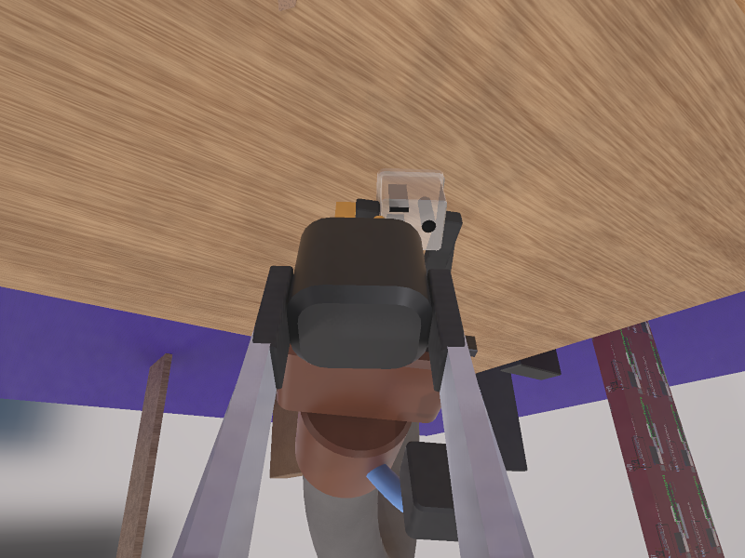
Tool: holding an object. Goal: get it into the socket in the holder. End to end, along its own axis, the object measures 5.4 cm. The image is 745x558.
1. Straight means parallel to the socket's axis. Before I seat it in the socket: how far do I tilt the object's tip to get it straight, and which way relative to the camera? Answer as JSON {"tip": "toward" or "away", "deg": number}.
{"tip": "away", "deg": 3}
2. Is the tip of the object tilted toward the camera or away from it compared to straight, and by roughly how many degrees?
Toward the camera, 3°
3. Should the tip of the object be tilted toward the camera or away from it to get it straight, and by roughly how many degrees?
Away from the camera, 3°
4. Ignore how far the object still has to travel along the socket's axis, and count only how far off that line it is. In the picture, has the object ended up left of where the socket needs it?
Yes
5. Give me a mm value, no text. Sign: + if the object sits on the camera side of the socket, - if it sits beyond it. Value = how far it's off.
8.1
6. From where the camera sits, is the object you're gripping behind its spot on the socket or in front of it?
In front
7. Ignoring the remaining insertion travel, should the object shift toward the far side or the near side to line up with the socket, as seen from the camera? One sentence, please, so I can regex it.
It should shift toward the far side.
